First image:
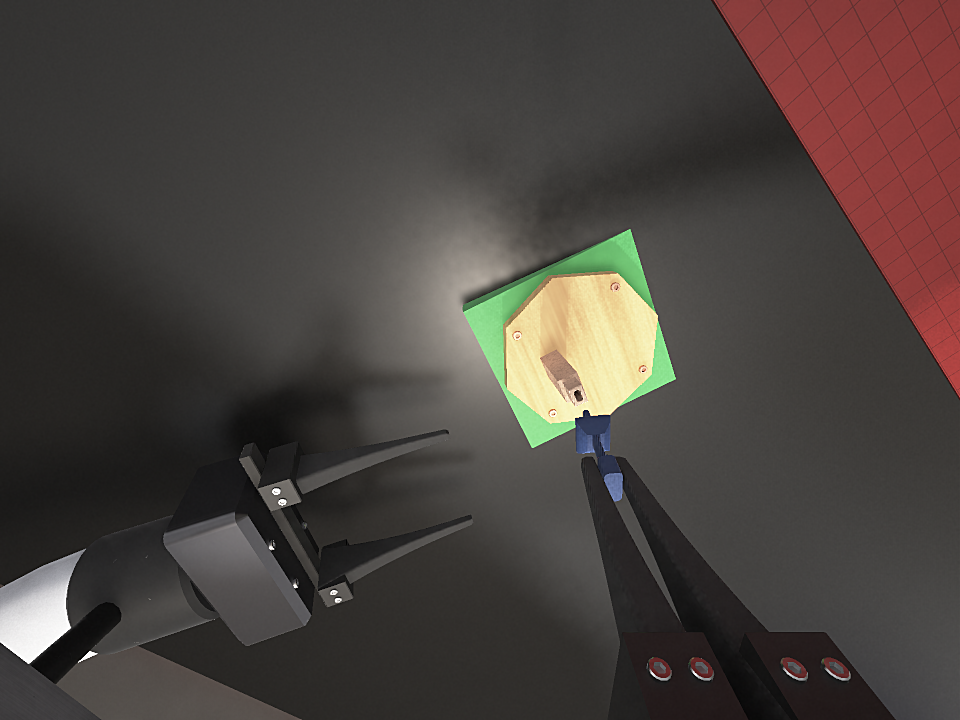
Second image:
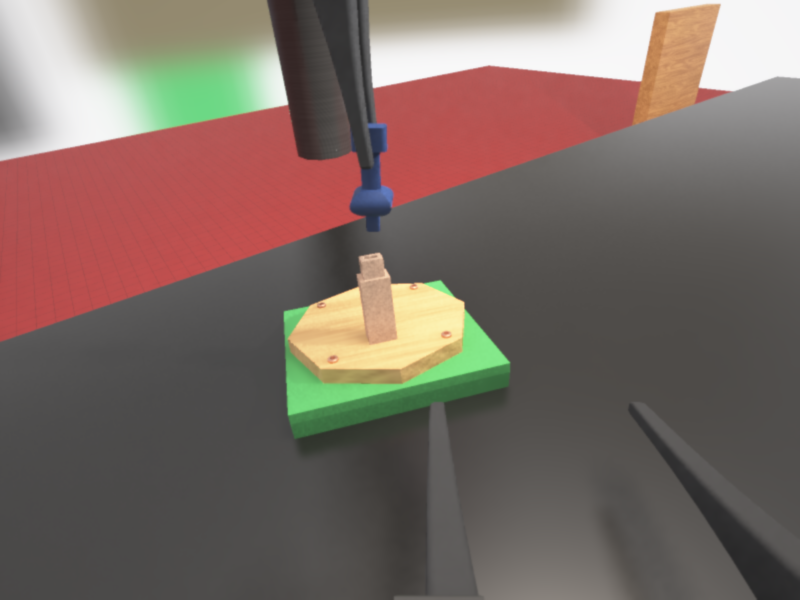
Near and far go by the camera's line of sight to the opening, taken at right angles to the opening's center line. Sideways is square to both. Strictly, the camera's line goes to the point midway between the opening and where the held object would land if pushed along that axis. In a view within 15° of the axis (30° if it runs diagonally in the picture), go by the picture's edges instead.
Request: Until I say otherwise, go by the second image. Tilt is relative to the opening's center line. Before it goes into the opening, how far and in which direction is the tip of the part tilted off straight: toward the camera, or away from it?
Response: 10° away from the camera
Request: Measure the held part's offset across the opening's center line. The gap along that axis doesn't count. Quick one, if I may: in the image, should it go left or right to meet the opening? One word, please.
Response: left
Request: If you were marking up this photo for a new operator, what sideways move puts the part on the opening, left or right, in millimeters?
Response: Left, 3.1 mm
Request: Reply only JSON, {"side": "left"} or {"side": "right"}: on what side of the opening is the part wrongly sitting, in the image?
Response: {"side": "right"}
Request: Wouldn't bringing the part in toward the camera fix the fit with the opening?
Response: No
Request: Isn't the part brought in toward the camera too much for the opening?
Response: Yes
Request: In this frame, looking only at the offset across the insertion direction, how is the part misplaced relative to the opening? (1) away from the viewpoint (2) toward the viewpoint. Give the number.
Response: 2
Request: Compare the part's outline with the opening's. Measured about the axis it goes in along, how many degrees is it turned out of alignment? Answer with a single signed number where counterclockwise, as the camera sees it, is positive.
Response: -17 degrees
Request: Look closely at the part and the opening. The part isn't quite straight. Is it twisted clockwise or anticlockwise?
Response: clockwise
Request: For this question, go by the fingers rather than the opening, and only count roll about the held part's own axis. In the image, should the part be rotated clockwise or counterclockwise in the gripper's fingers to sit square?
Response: clockwise
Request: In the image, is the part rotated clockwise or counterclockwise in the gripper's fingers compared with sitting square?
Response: counterclockwise
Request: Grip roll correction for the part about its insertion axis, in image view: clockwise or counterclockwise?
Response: clockwise
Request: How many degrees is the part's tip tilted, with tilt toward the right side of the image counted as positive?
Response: -4°
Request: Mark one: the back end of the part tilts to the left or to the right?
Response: right
